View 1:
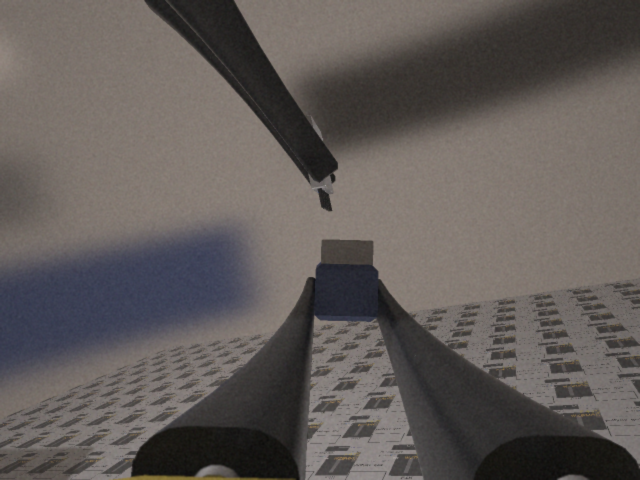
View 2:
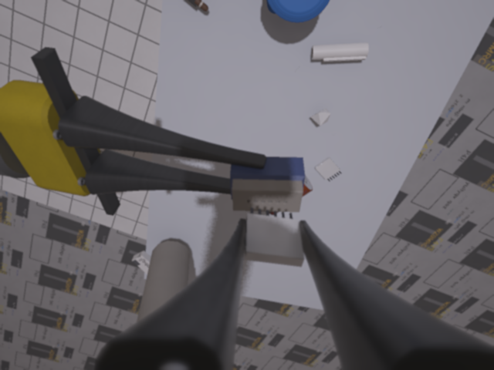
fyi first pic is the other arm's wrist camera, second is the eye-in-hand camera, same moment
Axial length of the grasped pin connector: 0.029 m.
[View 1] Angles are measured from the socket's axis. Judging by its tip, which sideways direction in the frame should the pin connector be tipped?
Left
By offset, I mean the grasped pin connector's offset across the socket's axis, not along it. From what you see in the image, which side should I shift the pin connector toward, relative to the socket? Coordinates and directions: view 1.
The right
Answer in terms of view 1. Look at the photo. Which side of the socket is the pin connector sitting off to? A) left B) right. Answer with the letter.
A
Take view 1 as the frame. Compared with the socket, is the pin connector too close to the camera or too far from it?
Too far
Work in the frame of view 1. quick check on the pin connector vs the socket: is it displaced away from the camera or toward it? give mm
away from the camera, 1.5 mm
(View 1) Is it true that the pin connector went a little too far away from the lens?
Yes
